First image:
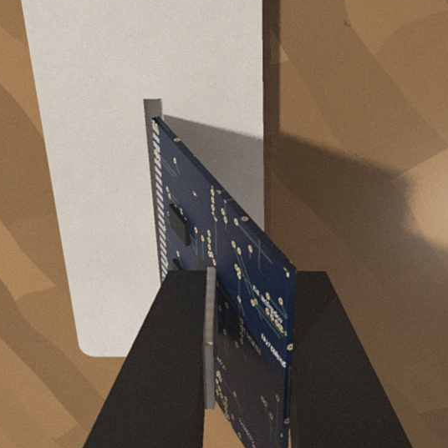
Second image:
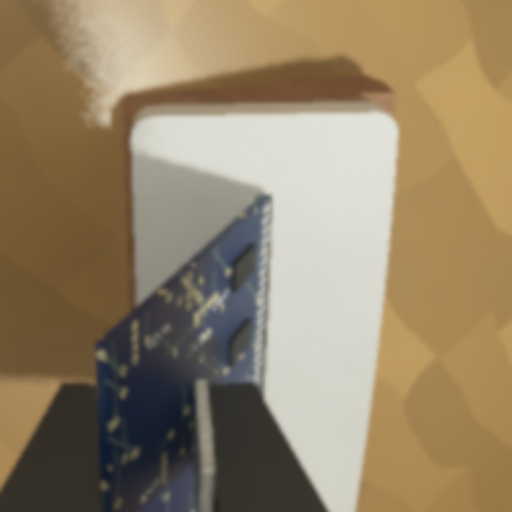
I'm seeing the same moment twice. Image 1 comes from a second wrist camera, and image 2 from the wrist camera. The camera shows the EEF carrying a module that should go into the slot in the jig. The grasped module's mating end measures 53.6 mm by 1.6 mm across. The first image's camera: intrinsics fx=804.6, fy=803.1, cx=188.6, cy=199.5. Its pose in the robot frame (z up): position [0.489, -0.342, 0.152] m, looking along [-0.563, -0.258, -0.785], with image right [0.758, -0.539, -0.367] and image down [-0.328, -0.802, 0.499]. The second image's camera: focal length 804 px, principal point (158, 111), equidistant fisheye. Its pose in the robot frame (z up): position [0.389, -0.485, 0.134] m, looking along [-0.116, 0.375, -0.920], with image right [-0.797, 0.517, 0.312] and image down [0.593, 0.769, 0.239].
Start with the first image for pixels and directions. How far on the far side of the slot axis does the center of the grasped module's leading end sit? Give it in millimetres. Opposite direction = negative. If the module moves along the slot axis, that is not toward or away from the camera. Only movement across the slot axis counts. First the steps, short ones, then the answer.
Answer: The first image: leading end at (161, 224), slot at (162, 213)
The second image: leading end at (259, 327), slot at (257, 331)
Let g be the gap along the axis, d the offset away from the first image's camera, and s the offset to the right in the first image
s ≈ 0.3 mm
In the first image it looks 2.5 mm out along the axis: 0.54 g + 0.84 d = 2.5
In the second image it looks -0.6 mm out along the axis: 0.52 g - 0.78 d - 0.35 s = -0.6
Solving: g = 1.8 mm, d = 1.8 mm
Answer: +1.8
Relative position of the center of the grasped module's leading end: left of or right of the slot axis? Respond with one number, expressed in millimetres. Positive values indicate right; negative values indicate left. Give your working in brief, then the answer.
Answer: Leading end at (161, 224), slot at (162, 213)
Gap along the axis ≈ 1.8 mm
Pushed straight in, it lands at (162, 220)
Its miss has a component of 1.2 px right
Scale that way ≈ 4.46 px/mm
Offset = 1.2 / 4.46 = 0.3 mm
Answer: +0.3
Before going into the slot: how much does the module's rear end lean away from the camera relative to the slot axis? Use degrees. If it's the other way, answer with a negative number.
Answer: -4
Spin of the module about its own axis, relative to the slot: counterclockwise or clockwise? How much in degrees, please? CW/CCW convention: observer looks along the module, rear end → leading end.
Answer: clockwise, 1°
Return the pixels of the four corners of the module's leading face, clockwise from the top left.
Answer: (151, 120), (158, 119), (170, 314), (164, 315)
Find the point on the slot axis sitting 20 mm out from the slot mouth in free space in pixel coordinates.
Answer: (153, 266)
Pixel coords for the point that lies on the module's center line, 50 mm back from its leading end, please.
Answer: (266, 369)
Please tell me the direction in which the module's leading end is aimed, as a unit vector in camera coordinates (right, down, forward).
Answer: [-0.39, -0.48, 0.79]
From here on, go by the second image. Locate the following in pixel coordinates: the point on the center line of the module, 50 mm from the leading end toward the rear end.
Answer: (133, 484)
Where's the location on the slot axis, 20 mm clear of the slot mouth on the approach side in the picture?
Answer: (270, 390)
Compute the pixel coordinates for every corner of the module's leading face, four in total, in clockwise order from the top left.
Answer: (262, 196), (271, 197), (255, 438), (248, 436)
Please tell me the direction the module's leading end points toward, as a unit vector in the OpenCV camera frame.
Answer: [0.44, -0.21, 0.87]
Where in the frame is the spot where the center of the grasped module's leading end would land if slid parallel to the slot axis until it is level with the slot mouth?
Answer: (258, 322)
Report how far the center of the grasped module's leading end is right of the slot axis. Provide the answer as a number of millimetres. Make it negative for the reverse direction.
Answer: +0.5
